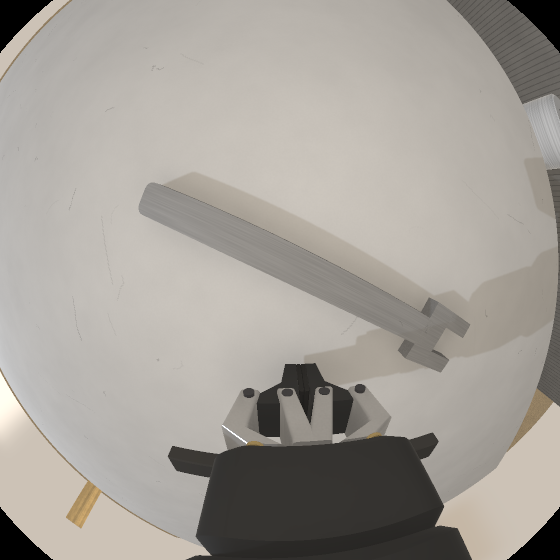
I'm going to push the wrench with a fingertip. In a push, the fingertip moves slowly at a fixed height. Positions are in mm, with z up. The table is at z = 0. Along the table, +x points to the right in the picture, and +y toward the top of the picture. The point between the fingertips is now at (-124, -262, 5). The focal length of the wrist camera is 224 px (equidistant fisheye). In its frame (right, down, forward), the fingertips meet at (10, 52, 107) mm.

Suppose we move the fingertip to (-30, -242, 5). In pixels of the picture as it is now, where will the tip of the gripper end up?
(454, 334)

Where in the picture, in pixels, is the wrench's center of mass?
(345, 290)

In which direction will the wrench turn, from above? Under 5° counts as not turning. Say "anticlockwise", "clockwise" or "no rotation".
anticlockwise
